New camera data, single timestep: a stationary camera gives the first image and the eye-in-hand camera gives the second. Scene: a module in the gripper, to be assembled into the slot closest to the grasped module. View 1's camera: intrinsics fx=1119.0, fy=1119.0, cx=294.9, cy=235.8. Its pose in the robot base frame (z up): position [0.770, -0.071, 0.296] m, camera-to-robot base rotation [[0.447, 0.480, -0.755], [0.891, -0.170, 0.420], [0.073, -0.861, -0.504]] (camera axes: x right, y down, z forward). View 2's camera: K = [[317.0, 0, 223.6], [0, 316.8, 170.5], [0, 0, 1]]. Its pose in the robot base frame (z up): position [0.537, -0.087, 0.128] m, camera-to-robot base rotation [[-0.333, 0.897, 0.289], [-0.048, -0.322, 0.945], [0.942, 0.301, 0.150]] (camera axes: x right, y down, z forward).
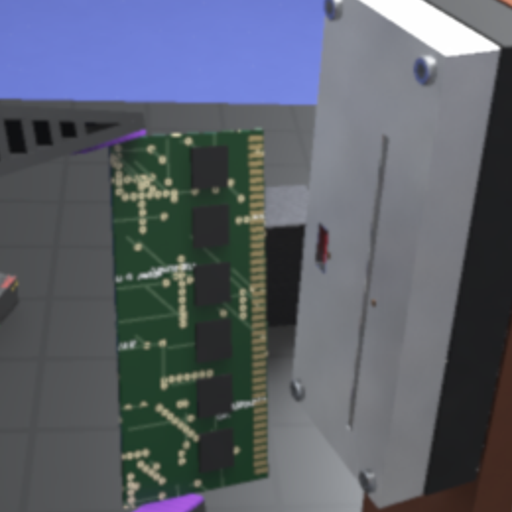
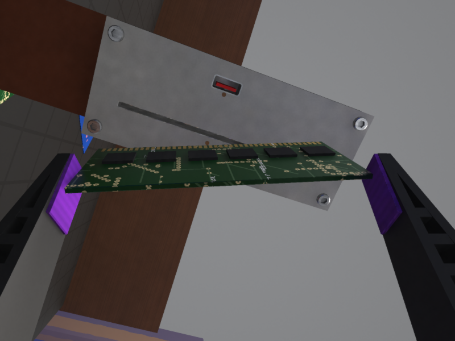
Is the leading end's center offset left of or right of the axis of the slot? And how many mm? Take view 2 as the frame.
Right, 2 mm

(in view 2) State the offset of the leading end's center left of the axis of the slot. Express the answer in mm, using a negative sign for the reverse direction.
-2

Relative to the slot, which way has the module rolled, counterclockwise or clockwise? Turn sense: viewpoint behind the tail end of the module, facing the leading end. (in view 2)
Counterclockwise

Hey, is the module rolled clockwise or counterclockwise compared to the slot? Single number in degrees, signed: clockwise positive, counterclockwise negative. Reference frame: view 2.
-19

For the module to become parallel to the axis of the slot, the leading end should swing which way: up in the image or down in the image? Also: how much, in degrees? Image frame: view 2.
Down, 1 degree

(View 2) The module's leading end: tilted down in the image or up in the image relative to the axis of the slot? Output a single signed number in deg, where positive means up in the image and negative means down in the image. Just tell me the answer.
1

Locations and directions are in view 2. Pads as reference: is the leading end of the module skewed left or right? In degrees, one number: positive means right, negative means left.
-7

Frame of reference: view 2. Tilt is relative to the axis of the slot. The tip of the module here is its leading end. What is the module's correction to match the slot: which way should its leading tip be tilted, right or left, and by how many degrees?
Right, 5 degrees

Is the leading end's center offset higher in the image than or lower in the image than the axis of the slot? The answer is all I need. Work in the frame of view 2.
Higher
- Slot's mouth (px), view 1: (366, 294)
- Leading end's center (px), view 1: (265, 308)
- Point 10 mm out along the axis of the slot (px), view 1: (331, 301)
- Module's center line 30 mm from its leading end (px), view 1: (150, 324)
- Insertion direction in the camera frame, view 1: [0.89, -0.17, 0.42]
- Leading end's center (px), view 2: (214, 146)
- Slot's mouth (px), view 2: (210, 134)
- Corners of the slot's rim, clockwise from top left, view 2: (122, 102), (292, 159), (290, 164), (120, 107)
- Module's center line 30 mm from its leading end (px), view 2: (224, 173)
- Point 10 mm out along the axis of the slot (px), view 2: (210, 139)
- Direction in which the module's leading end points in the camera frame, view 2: [-0.13, -0.34, 0.93]
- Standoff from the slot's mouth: 28 mm
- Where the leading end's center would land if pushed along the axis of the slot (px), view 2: (213, 132)
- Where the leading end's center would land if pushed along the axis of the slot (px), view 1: (363, 286)

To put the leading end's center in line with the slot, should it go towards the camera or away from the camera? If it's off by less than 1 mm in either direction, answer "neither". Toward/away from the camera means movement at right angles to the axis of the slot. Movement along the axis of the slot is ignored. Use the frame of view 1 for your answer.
neither
